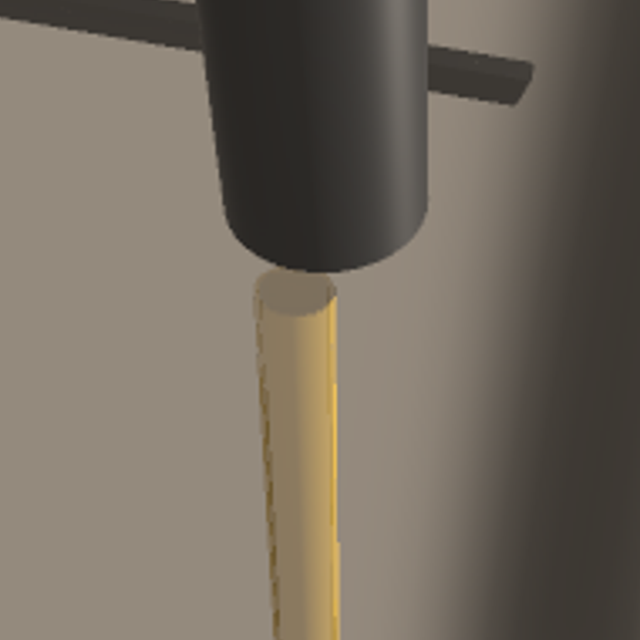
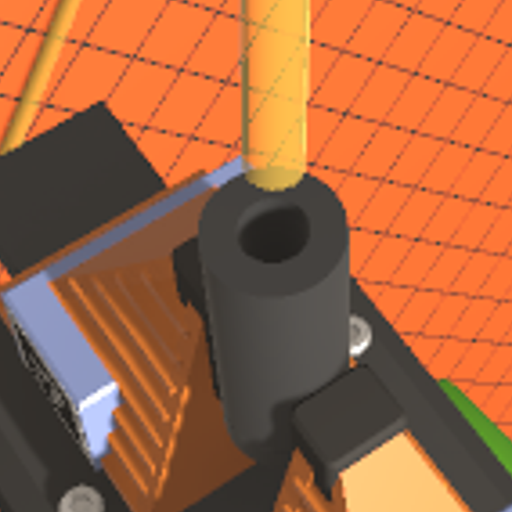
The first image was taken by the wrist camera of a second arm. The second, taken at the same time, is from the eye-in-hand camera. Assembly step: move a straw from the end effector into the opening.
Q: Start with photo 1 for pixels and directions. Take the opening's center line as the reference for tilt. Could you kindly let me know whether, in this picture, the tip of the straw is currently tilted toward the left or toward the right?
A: The tip is tilted toward the right.

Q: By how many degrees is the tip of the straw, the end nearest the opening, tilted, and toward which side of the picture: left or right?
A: 3° to the right

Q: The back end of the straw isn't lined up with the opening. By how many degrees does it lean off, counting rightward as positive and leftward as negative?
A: -3°

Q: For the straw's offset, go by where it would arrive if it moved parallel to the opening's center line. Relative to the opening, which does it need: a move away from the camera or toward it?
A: away

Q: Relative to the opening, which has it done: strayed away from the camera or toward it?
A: toward

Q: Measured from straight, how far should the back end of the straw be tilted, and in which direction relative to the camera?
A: 5°, away from the camera

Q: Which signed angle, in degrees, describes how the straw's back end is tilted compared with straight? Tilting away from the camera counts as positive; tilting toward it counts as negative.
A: -5°

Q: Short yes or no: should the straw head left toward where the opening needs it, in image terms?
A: No

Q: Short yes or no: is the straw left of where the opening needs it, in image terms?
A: Yes

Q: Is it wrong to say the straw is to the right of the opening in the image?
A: Yes
